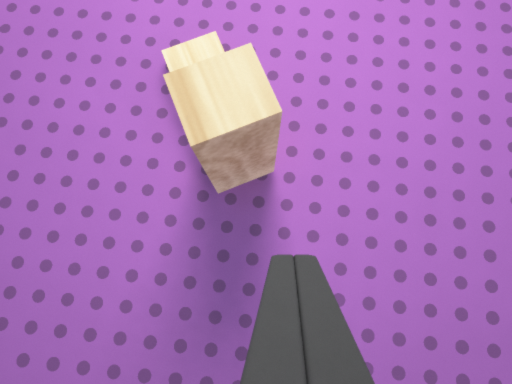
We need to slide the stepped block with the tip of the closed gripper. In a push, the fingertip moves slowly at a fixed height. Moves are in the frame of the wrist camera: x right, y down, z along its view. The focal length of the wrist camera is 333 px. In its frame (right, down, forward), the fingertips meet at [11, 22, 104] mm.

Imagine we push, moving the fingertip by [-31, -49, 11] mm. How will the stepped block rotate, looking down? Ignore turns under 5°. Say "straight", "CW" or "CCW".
CW
